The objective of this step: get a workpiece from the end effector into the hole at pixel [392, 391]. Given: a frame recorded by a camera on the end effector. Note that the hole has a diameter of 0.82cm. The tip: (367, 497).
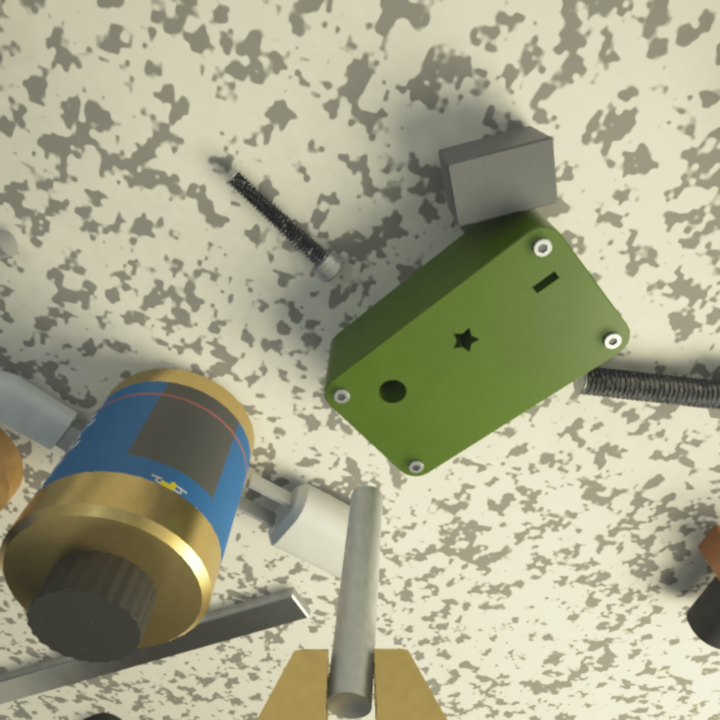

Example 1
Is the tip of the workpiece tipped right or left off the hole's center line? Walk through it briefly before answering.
Tip at (367, 497)
50 mm back along its center line: (348, 702)
If it were straight, that would be at (365, 703)
The difference has a component of 16.5 px left
At about 5.83 px/mm, that's 16.5 / 5.83 = 2.8 mm
Its back end leans asin(2.8 / 50) = 3° that way, so its tip points right
Final answer: right

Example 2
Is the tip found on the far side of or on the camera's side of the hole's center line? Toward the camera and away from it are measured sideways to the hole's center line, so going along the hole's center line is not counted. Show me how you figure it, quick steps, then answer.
Tip at (367, 497), hole at (392, 391)
Gap along the axis ≈ 34.3 mm
Pushed straight in, it lands at (367, 417)
Its miss has a component of 24.8 px away from the camera
Scale that way ≈ 2.8 px/mm
Offset = 24.8 / 2.8 = 8.9 mm
Final answer: far side

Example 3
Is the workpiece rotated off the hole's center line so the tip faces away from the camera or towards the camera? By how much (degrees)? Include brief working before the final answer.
Tip at (367, 497)
50 mm back along its center line: (348, 702)
If it were straight, that would be at (365, 703)
The difference has a component of 0.7 px towards the camera
At about 3.35 px/mm, that's 0.7 / 3.35 = 0.2 mm
Its back end leans asin(0.2 / 50) = 0° that way
Final answer: 0°
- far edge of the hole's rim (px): (392, 403)
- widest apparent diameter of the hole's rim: 28 px
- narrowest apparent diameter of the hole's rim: 23 px
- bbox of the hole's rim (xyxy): [378, 379, 406, 403]
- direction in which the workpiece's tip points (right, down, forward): [0.09, -0.49, 0.87]
